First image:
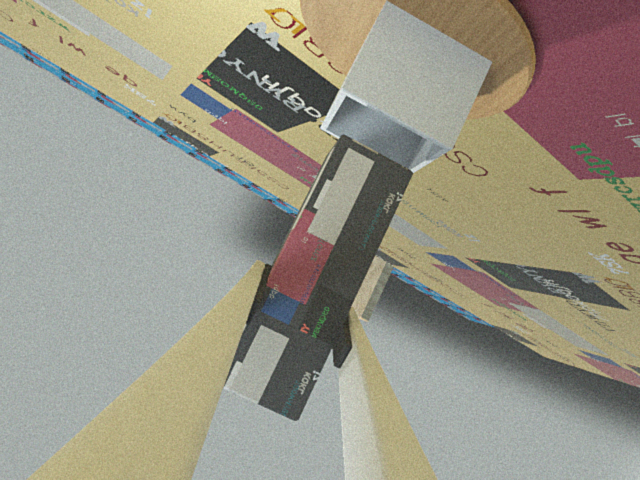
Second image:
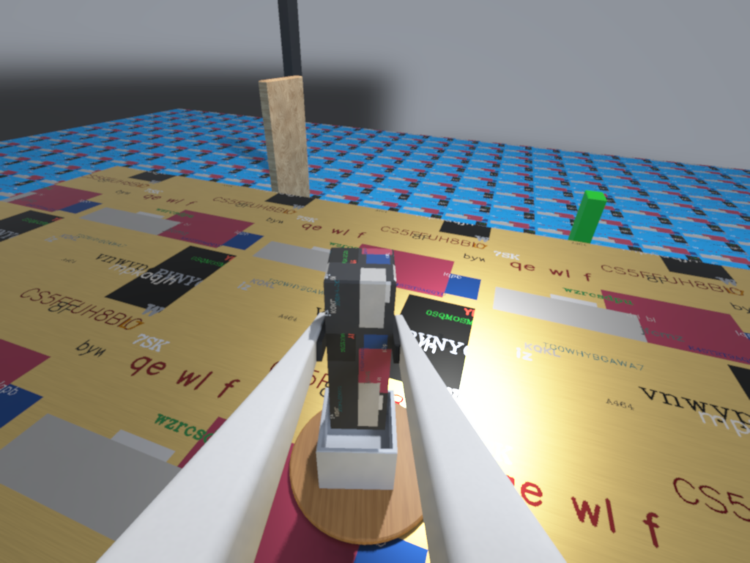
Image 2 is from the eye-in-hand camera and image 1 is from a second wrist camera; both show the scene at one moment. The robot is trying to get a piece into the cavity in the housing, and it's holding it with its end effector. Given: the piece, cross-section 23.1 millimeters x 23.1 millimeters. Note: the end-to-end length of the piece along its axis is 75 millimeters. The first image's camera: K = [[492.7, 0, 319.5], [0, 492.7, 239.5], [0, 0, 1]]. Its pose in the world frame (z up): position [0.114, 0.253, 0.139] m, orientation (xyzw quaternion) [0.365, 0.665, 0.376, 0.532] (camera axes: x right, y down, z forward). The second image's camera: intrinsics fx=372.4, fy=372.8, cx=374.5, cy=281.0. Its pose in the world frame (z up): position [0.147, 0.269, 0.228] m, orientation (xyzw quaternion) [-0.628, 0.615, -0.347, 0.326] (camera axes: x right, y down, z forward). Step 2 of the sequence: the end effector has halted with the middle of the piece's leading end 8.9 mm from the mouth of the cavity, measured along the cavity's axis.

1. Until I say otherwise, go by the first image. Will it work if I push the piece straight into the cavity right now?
Yes. It's lined up and straight, so push it straight in.

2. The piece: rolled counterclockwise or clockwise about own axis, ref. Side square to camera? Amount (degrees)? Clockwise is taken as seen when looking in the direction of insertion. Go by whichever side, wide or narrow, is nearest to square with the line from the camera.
Clockwise, 8°
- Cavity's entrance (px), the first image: (379, 138)
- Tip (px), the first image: (368, 161)
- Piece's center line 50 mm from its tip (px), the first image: (295, 312)
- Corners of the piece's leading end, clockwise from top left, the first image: (344, 134), (411, 170), (388, 185), (329, 154)
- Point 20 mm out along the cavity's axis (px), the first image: (351, 195)
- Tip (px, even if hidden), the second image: (358, 407)
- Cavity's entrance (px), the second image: (358, 417)
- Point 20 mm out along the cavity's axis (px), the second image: (358, 388)
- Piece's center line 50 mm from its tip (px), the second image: (360, 321)
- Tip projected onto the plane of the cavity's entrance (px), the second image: (358, 420)
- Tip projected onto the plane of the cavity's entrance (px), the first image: (380, 136)
